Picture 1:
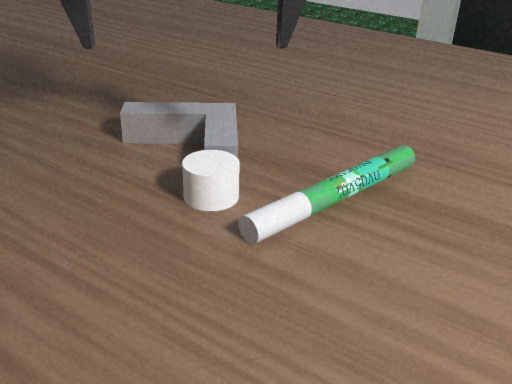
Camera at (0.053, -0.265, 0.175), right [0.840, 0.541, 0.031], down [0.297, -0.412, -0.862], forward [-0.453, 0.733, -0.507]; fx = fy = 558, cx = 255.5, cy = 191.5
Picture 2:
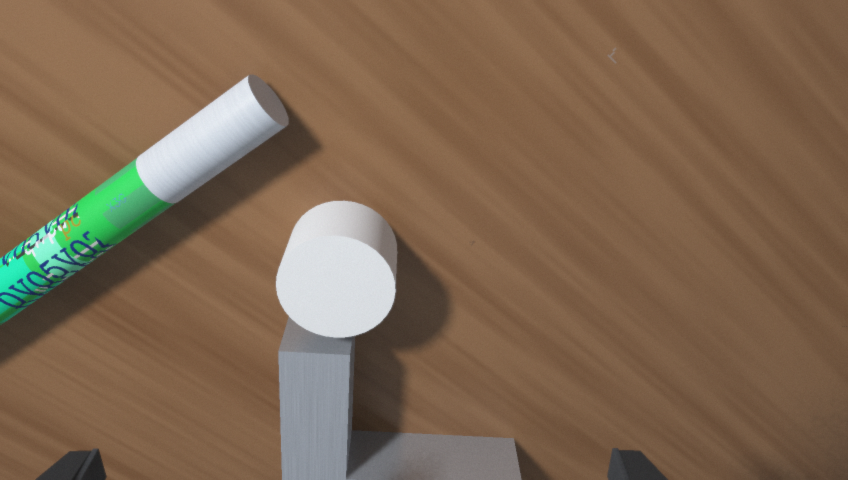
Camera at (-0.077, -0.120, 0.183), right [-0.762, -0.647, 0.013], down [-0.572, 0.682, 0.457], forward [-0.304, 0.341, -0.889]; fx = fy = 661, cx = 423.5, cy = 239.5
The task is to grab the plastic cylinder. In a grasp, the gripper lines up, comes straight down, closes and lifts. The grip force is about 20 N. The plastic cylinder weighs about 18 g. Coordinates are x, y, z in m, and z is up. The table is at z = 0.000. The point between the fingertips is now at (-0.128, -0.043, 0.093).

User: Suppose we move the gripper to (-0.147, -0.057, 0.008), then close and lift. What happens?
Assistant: A finger hits the plastic cylinder on the way in.
